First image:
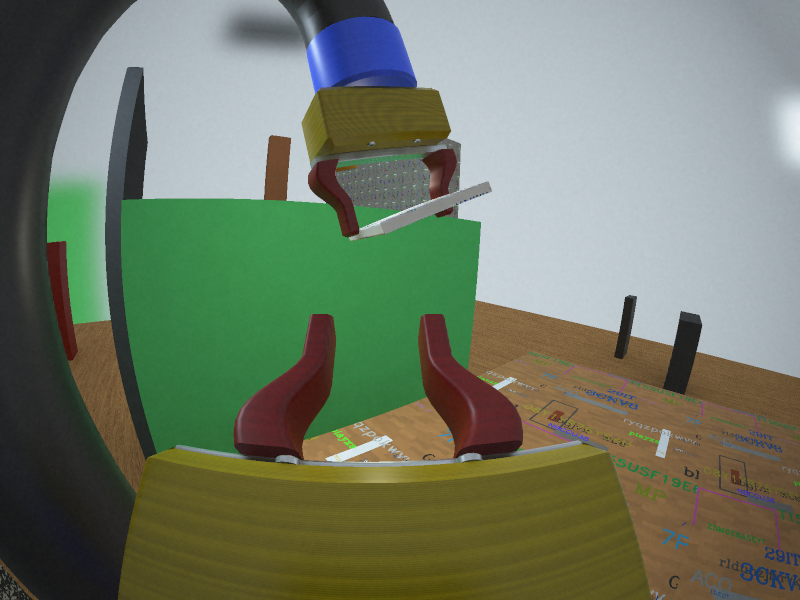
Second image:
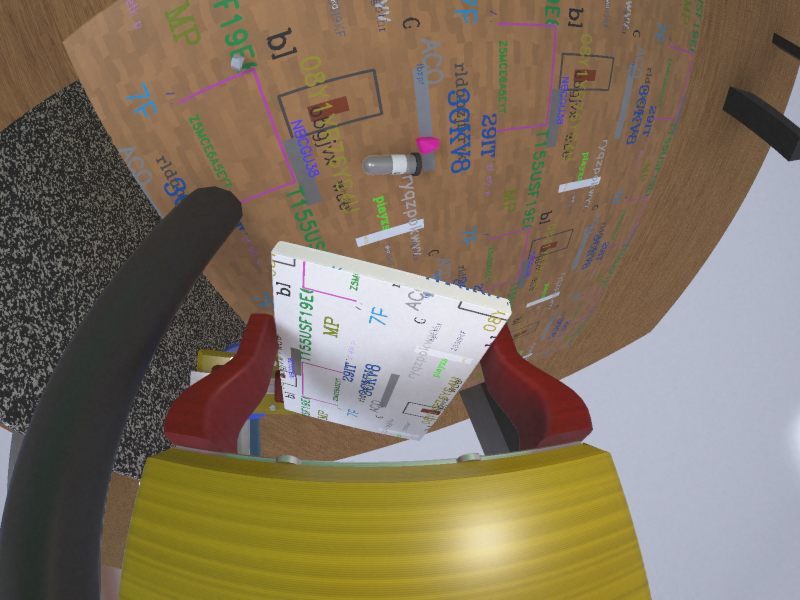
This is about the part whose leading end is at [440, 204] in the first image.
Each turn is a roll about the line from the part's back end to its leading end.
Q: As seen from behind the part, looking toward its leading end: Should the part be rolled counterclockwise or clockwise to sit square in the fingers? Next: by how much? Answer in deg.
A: counterclockwise, 10 deg

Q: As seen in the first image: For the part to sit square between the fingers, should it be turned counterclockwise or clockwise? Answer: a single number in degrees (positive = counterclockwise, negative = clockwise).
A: -10
